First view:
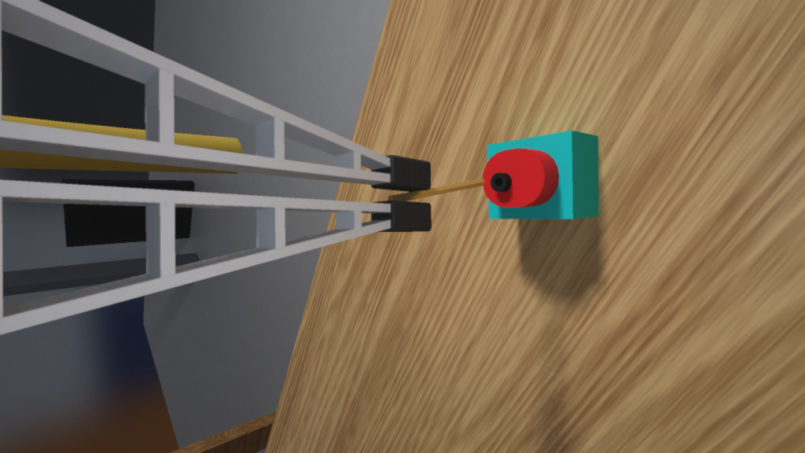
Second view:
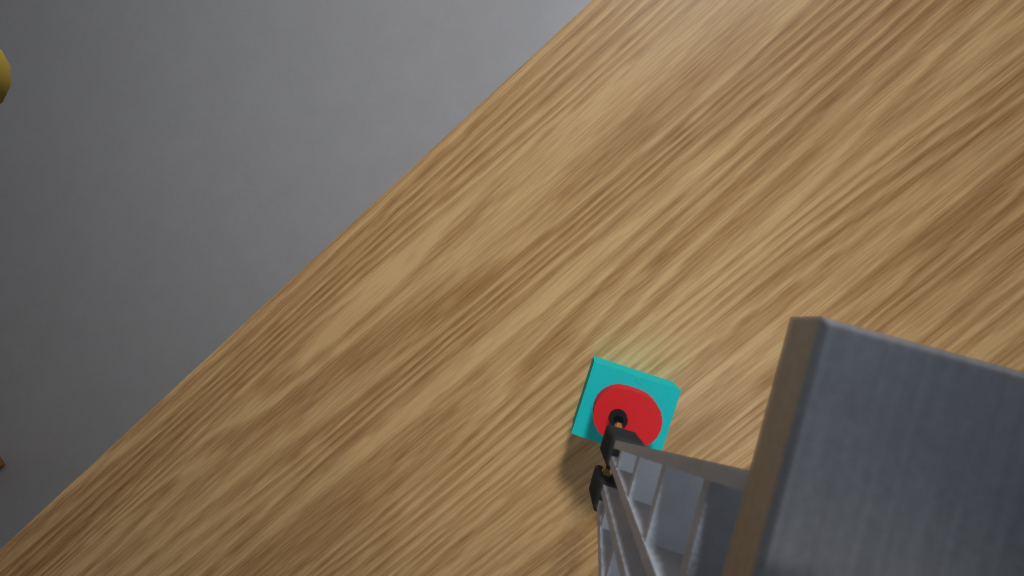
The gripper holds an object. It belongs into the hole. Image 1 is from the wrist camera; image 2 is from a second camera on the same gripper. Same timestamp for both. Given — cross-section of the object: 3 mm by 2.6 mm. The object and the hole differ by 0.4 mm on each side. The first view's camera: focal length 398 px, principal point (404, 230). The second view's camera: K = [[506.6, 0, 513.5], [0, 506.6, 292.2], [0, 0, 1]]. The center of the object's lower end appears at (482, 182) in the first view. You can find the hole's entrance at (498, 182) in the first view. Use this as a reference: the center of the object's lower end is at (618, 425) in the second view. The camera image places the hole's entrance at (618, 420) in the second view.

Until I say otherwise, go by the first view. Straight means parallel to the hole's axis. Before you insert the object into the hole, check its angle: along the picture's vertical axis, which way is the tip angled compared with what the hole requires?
Up
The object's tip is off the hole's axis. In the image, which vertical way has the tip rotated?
Up
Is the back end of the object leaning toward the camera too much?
No
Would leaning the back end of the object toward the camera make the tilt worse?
No
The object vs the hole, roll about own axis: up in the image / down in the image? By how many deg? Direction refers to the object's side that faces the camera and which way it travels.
Unclear from this view: somewhere between 25 degrees up and 6 degrees down. I'd look again from closer, or from another side.
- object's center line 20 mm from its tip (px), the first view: (443, 189)
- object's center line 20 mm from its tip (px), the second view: (613, 444)
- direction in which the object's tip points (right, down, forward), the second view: [0.28, -0.09, 0.96]
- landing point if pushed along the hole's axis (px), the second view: (617, 419)
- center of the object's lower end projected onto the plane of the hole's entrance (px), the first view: (497, 182)
